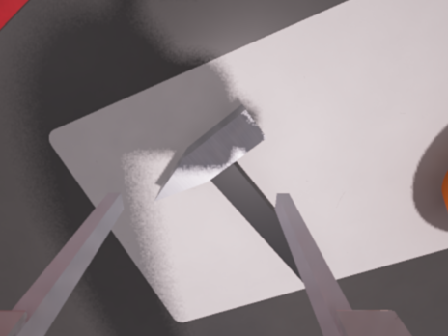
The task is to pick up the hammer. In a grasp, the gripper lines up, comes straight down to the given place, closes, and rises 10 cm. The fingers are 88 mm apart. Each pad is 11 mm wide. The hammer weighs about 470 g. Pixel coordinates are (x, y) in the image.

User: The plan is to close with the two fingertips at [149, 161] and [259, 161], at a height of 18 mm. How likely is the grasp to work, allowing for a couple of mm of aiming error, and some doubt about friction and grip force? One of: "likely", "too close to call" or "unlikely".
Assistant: too close to call
